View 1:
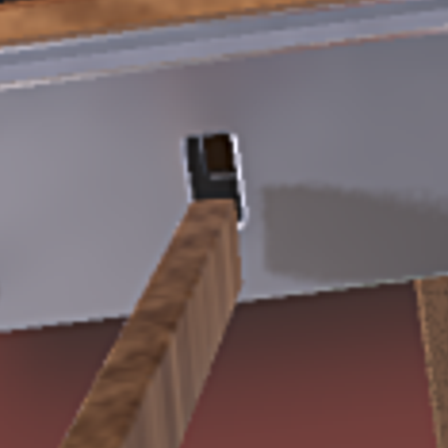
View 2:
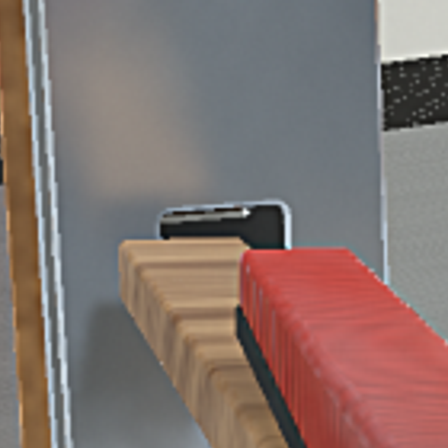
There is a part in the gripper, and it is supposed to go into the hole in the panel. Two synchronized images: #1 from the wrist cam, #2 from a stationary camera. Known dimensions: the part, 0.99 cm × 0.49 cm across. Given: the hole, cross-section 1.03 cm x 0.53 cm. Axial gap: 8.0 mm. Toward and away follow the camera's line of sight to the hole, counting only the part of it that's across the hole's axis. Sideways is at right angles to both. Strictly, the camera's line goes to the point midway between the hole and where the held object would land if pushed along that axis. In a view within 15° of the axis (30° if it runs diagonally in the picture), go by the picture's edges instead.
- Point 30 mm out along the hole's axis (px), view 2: (284, 340)

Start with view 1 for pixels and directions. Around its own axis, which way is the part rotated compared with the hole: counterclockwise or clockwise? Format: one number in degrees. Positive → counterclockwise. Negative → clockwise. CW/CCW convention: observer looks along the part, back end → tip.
-3.2

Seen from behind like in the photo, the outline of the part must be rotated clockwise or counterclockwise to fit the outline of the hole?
counterclockwise
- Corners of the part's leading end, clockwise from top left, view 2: (118, 240), (243, 237), (244, 298), (119, 302)
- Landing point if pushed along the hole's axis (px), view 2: (169, 245)
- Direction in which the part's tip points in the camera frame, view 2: [-0.10, -0.09, 0.99]

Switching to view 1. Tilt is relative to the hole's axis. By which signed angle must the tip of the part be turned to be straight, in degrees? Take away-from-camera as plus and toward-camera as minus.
+1.8°

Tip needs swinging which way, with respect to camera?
Away from the camera.

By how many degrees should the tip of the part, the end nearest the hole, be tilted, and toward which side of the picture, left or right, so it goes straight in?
5.5° to the left
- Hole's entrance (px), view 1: (213, 182)

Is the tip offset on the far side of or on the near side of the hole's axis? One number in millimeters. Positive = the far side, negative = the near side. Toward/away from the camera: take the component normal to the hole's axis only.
4

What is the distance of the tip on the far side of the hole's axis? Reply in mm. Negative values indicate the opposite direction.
4
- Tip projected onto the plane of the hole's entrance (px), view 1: (220, 221)
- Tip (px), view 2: (181, 269)
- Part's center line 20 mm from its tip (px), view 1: (183, 317)
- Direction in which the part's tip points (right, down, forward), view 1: [0.10, -0.14, 0.98]
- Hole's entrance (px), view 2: (224, 240)
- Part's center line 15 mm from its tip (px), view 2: (206, 299)
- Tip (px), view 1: (216, 245)
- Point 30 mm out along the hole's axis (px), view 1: (195, 276)
